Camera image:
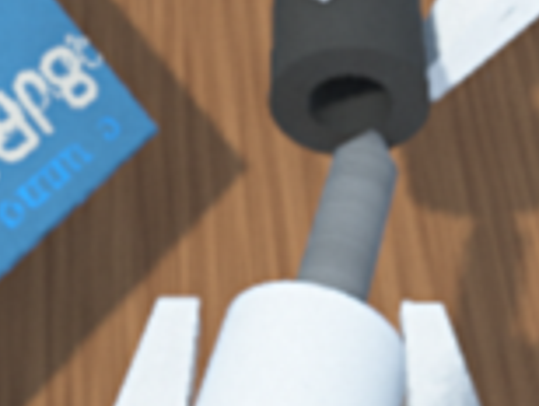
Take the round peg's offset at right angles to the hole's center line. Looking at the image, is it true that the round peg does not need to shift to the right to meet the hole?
Yes
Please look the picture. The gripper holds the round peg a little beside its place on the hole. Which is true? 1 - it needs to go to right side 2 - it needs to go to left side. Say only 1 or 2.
2
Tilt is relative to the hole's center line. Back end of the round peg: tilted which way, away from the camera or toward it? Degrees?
Toward the camera, 3°
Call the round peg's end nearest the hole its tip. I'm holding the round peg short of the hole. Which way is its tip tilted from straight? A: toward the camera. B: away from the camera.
B
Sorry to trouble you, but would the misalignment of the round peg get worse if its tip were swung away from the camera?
Yes
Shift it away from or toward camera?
Toward
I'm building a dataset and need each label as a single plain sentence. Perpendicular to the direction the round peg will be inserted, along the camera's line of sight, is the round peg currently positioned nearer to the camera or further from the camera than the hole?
It is positioned further from the camera.
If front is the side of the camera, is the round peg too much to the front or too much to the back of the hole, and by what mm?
Too much to the back, 4.2 mm.
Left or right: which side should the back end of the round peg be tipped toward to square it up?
Right
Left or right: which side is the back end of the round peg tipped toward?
Left
